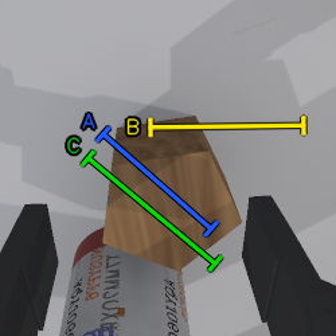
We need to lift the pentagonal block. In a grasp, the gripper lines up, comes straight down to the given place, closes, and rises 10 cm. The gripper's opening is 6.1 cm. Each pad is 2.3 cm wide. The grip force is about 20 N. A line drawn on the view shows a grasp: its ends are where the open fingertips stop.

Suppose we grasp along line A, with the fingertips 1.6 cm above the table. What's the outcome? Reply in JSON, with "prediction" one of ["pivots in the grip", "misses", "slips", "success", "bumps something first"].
{"prediction": "success"}
